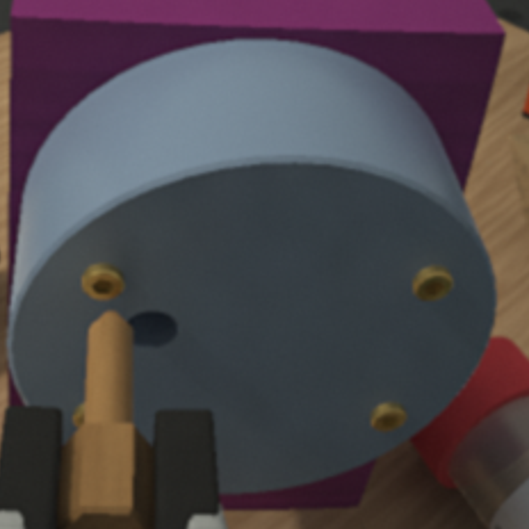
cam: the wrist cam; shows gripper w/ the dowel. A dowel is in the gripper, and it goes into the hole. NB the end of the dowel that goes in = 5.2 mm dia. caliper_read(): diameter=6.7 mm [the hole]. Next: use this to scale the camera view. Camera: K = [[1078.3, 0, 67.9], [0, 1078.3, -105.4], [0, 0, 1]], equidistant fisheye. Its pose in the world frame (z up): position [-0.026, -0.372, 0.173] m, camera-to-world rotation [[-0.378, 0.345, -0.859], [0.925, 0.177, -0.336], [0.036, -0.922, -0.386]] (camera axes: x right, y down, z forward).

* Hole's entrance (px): [151, 329]
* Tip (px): [111, 316]
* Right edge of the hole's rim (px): [178, 329]
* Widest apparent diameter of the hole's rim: 55 px
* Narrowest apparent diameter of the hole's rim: 37 px
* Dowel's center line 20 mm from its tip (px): [108, 441]
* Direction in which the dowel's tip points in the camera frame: [0.05, -0.34, 0.94]
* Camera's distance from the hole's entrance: 13.5 cm
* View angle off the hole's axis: 45.8°
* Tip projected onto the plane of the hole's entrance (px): [111, 305]
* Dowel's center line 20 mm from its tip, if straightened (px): [110, 446]
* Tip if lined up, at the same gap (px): [151, 341]
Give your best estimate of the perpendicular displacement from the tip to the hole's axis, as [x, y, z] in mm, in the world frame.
[-1.8, 4.8, -4.1]
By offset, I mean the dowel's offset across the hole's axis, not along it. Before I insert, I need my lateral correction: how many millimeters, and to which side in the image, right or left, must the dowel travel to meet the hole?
4.8 mm, right
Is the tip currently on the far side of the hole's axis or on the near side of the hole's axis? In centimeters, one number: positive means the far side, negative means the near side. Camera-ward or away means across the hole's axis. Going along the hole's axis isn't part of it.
-0.45
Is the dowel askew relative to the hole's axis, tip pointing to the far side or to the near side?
Far side
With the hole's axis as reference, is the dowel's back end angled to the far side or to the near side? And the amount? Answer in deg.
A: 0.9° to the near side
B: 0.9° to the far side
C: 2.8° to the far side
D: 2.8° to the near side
D
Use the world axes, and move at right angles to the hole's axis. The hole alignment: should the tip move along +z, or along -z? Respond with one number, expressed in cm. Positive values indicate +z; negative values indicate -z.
-0.41
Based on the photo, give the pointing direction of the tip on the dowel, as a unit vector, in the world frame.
[-0.94, -0.33, -0.05]
